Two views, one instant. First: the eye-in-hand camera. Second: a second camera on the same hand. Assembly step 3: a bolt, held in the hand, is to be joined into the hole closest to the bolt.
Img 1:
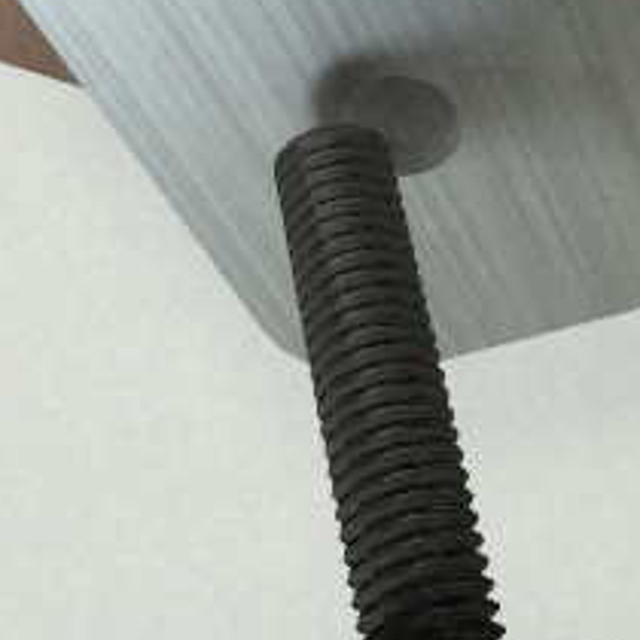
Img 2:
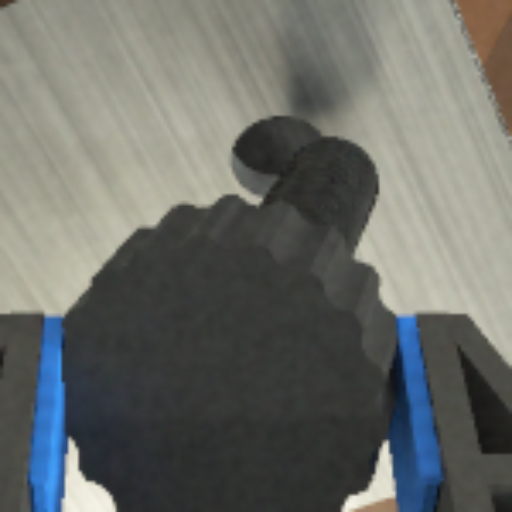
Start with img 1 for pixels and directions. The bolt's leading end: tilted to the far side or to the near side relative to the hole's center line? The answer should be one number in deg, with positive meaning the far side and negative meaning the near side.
-15
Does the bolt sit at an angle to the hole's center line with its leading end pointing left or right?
Left
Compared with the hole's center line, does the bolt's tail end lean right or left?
Right
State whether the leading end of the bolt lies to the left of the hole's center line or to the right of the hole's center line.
Left
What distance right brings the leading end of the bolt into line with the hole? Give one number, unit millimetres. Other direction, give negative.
6.3
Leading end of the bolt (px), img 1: x=331, y=157
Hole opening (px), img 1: x=399, y=127
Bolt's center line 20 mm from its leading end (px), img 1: x=369, y=336
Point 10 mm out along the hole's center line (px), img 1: x=393, y=191
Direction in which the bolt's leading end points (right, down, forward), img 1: [-0.22, -0.85, 0.49]
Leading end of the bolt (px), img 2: x=333, y=180
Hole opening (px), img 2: x=279, y=158
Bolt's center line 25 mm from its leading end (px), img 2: x=298, y=245
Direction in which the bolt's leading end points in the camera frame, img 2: [0.25, -0.24, 0.94]
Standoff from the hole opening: 5.2 mm
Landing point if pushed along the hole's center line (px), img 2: x=329, y=158
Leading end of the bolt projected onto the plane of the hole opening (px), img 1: x=336, y=125
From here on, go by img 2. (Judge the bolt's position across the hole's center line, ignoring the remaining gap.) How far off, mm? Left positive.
-6.3 mm
